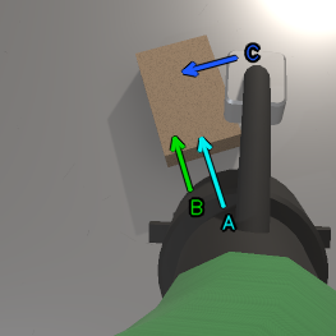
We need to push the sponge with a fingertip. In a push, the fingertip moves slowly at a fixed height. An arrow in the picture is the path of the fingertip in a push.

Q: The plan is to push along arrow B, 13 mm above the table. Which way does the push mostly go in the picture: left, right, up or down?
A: up

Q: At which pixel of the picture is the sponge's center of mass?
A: [187, 99]

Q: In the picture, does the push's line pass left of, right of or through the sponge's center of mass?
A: Left of it

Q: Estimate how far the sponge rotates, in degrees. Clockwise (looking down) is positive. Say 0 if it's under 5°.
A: 11
